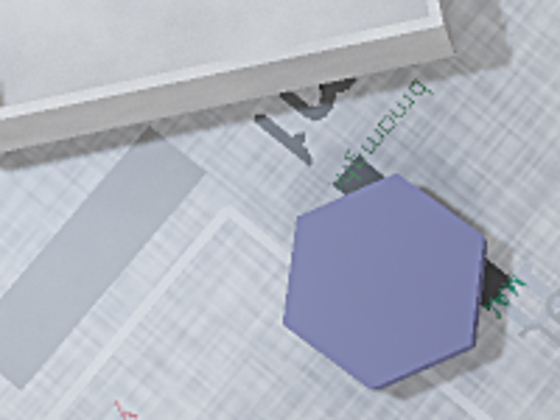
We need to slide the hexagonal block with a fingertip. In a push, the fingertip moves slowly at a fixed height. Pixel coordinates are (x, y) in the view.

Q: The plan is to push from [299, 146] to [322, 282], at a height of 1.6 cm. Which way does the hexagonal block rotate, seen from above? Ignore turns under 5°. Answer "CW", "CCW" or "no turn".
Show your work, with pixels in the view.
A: In the view, it goes mostly down.
The center of mass is at [387, 282].
The push's line passes left of the center of mass.
Pushing down, left of the center of mass, turns it counterclockwise.
Answer: CCW
